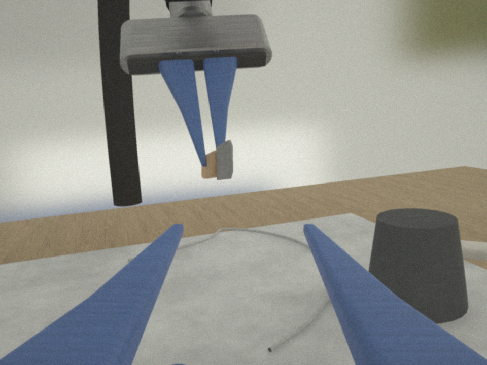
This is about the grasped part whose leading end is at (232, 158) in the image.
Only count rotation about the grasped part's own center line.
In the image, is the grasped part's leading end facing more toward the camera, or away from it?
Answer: toward
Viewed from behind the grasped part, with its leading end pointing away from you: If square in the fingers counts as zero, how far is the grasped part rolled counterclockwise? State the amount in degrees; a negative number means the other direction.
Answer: 5
